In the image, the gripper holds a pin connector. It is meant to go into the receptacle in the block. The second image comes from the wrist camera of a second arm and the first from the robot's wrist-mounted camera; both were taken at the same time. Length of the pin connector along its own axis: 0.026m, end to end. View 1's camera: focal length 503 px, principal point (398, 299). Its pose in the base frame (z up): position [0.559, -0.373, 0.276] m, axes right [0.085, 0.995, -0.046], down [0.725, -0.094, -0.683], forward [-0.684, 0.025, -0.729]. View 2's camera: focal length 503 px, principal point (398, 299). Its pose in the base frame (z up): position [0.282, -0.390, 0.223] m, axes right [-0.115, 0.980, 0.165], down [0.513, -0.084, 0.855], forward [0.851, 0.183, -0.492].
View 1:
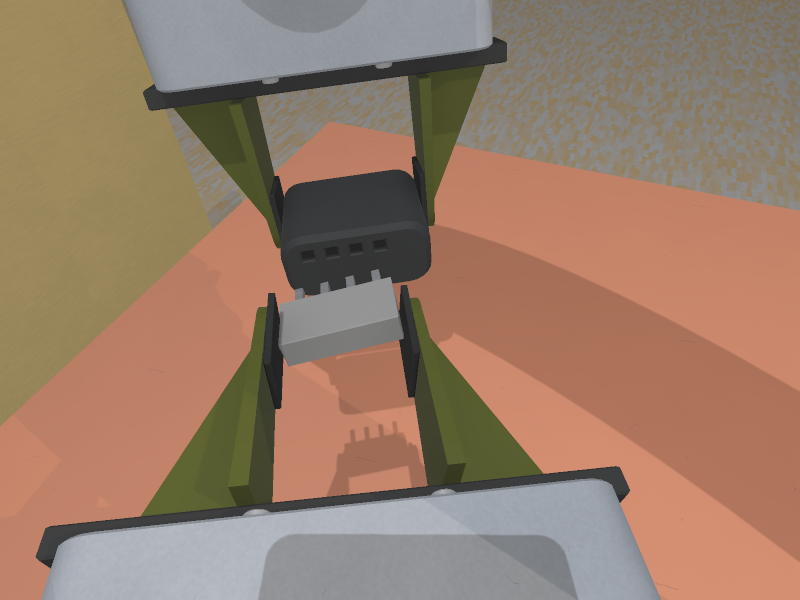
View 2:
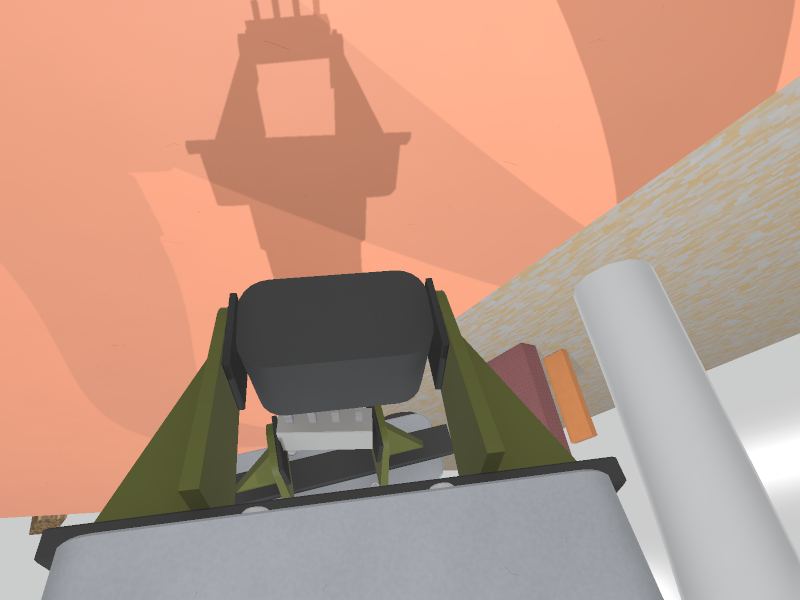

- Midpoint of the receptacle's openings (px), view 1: (344, 251)
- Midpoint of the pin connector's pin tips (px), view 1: (337, 282)
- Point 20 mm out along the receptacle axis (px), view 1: (347, 292)
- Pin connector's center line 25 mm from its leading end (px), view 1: (342, 339)
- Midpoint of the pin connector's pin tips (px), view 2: (323, 409)
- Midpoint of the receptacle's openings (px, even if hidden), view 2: (328, 391)
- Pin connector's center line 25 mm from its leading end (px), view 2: (328, 437)
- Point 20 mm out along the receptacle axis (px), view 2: (332, 414)
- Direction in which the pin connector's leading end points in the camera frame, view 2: [0.04, -0.59, -0.80]
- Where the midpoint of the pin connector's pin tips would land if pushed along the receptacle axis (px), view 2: (320, 392)
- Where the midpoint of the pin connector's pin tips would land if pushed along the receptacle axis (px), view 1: (335, 252)

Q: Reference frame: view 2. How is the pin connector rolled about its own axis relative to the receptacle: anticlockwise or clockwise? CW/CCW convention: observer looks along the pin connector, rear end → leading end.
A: Anticlockwise

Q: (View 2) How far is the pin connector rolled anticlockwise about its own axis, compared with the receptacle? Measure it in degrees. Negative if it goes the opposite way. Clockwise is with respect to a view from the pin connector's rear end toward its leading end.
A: 6

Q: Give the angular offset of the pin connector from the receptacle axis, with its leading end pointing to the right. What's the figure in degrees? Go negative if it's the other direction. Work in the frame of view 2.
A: 0

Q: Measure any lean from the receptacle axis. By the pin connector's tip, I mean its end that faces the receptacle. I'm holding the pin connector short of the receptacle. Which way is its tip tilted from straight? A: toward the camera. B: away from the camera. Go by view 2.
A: B

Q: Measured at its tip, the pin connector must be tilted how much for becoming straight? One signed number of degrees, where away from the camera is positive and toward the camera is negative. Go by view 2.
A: -3°

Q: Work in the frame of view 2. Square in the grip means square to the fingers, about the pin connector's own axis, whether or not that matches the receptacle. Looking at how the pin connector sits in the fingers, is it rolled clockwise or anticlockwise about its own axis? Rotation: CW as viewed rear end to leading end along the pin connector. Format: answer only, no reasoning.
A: Anticlockwise

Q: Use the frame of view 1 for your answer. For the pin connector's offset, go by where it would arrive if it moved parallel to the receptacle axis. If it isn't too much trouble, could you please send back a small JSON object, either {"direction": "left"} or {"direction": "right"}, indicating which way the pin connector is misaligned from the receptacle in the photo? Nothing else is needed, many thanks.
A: {"direction": "left"}

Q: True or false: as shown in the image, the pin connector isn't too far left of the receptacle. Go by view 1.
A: False
